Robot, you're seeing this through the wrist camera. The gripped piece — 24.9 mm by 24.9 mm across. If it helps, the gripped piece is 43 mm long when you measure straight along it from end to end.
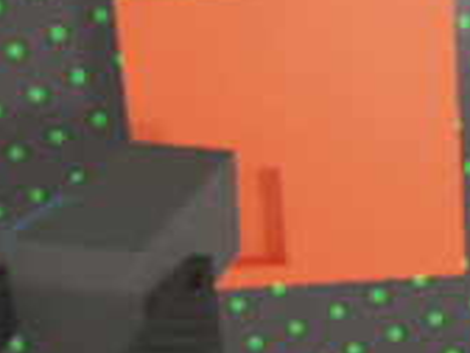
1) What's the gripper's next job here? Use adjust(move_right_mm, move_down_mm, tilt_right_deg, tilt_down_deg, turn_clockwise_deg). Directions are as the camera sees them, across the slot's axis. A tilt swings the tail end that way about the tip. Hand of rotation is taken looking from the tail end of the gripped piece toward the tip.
adjust(6.3, 12.8, 11, -8, -5)

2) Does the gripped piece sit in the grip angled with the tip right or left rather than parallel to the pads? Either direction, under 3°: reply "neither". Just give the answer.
Right
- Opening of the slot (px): (232, 220)
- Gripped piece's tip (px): (187, 195)
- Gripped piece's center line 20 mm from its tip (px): (143, 240)
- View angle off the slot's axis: 23°
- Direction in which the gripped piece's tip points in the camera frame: [0.18, -0.31, 0.93]
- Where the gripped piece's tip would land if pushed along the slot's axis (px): (205, 171)
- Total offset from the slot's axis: 1.4 cm
